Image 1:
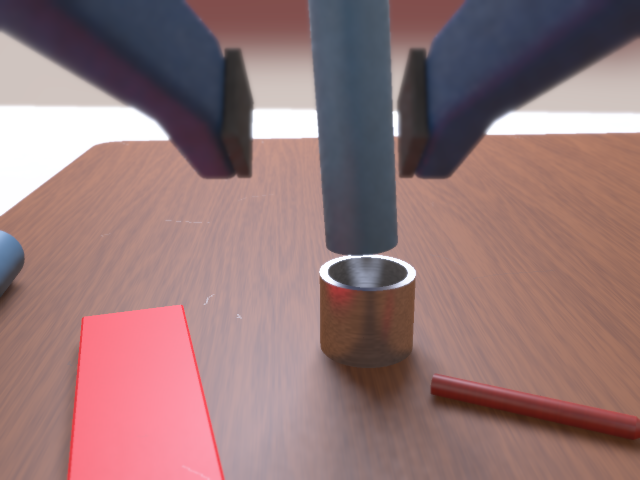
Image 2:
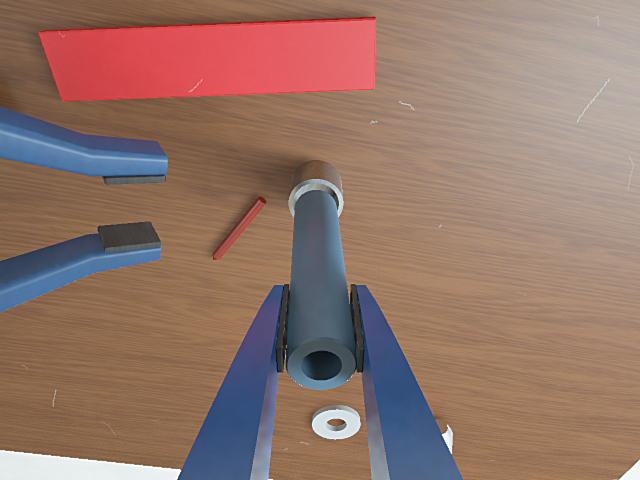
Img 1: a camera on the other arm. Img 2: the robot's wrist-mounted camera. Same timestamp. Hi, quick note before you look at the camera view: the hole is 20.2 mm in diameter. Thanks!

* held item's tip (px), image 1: (361, 243)
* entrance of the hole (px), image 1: (367, 271)
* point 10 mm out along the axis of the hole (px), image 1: (368, 233)
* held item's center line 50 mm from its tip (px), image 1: (350, 31)
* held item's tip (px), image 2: (315, 209)
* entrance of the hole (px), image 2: (315, 204)
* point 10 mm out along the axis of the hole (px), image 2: (315, 215)
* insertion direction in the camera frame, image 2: [0.00, -0.54, 0.84]
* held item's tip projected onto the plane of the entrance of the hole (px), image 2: (315, 200)
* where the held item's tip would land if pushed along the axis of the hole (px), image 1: (361, 272)
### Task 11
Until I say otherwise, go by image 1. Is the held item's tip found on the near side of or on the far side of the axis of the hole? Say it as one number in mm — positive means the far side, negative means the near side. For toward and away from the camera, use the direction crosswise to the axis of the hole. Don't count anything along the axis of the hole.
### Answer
-0.5
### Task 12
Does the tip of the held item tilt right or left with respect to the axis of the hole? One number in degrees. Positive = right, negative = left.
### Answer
4
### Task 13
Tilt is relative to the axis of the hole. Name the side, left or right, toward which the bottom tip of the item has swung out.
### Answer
right
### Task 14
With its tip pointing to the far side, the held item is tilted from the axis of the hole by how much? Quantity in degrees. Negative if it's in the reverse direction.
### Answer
0
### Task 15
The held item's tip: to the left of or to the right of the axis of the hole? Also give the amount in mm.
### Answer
left, 1.5 mm
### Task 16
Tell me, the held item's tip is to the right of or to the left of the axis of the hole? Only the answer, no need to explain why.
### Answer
left
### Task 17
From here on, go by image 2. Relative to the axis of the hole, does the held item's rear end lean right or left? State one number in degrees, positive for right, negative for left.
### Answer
1
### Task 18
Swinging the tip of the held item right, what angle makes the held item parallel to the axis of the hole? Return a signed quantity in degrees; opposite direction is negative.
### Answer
1
